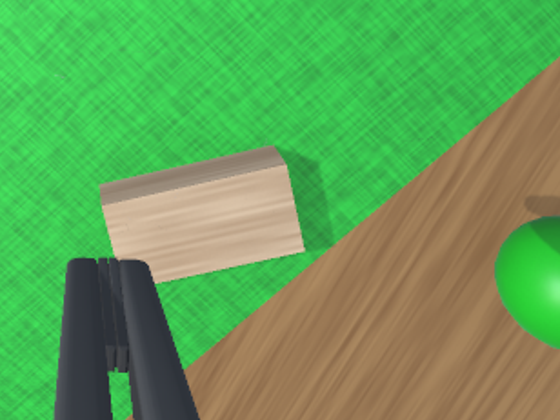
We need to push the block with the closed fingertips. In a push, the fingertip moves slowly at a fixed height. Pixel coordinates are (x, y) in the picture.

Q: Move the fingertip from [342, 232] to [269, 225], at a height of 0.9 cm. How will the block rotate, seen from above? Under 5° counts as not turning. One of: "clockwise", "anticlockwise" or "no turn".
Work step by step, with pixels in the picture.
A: In the picture, it goes mostly left.
The center of mass is at [199, 216].
The push's line passes through the center of mass.
Pushing left, through the center of mass, slides it with almost no turn.
Answer: no turn
